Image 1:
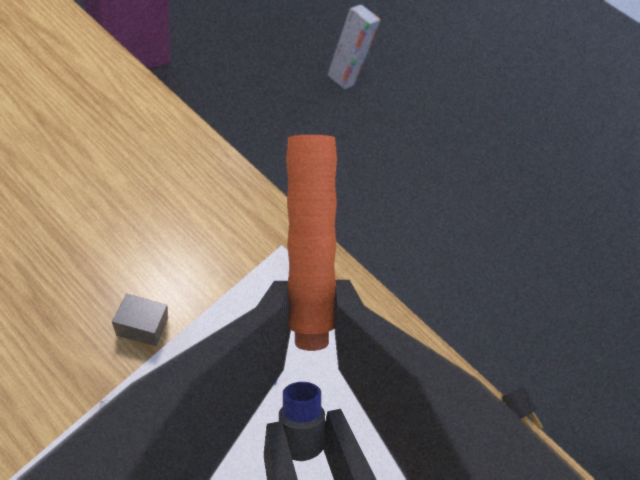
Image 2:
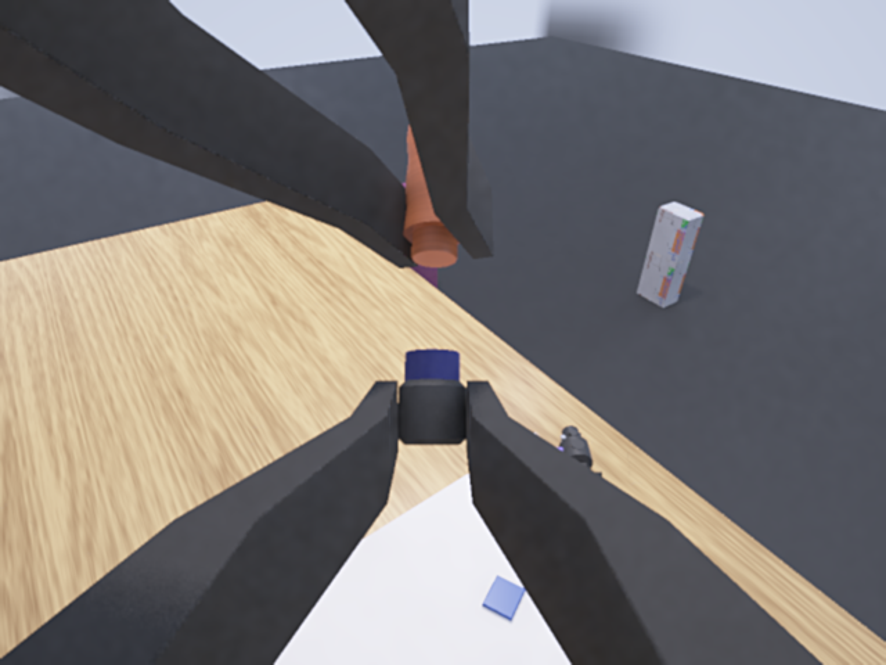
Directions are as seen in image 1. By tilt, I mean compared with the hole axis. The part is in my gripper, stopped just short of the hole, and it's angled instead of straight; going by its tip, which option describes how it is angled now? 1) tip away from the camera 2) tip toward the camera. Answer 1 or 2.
2

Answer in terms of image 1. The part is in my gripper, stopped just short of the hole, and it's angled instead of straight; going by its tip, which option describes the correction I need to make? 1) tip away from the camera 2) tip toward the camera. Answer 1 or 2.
1

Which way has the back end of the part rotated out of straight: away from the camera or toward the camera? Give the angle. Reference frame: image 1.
Away from the camera, 6°

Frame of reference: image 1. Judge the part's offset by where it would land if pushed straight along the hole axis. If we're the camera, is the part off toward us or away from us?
toward us

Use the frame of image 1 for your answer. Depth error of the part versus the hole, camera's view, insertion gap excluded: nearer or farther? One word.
nearer

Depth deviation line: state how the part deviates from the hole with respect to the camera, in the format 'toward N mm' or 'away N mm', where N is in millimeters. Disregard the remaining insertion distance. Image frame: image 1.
toward 7.9 mm

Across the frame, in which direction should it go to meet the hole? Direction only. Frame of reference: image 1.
left
